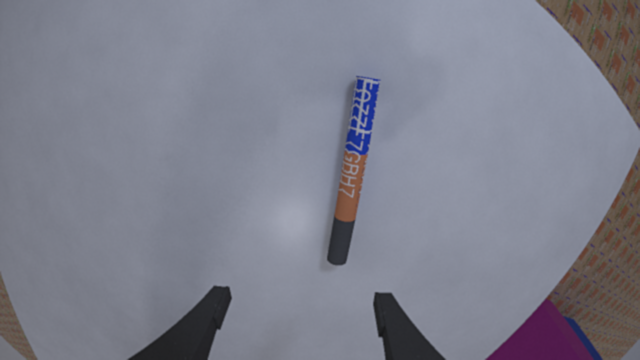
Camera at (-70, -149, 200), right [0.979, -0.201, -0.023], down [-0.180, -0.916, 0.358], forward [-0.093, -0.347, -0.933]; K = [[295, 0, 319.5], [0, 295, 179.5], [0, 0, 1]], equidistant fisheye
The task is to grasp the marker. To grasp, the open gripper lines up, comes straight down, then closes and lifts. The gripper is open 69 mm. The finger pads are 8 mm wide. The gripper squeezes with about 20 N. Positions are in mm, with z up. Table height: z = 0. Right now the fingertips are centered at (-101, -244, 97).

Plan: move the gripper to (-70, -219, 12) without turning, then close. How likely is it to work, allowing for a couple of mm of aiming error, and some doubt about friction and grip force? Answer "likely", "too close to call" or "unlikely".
too close to call

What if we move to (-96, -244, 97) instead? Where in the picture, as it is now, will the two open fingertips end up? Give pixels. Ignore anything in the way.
(239, 291) and (382, 296)

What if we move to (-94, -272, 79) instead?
(266, 305) and (385, 308)

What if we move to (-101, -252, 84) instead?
(242, 285) and (371, 290)

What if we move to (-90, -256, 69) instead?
(268, 273) and (388, 275)
